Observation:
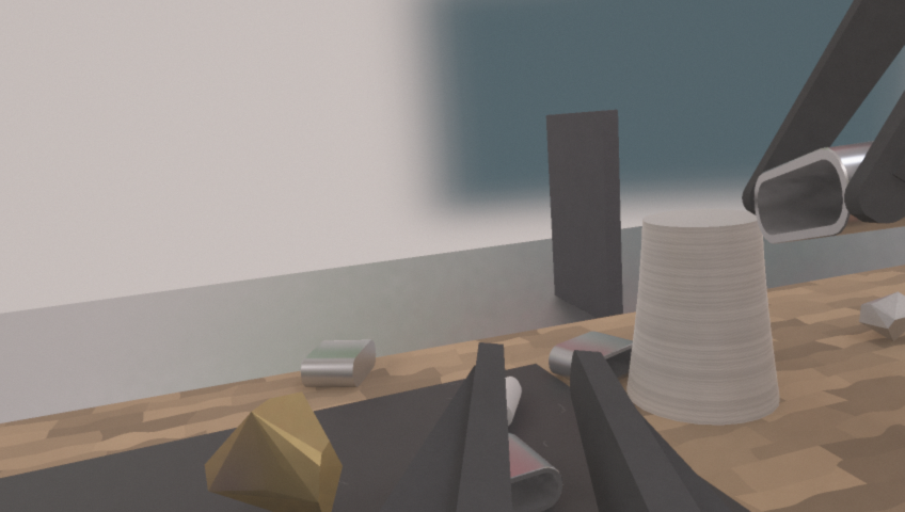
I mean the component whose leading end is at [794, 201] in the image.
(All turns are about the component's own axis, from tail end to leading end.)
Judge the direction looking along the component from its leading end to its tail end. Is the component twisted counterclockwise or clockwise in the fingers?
counterclockwise

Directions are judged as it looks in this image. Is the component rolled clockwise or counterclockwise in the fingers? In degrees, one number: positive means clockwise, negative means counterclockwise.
-7.2

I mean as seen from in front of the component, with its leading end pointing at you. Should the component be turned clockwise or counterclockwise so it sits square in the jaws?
clockwise

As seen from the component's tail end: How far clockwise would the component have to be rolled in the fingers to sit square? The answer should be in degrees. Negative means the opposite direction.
-7.2
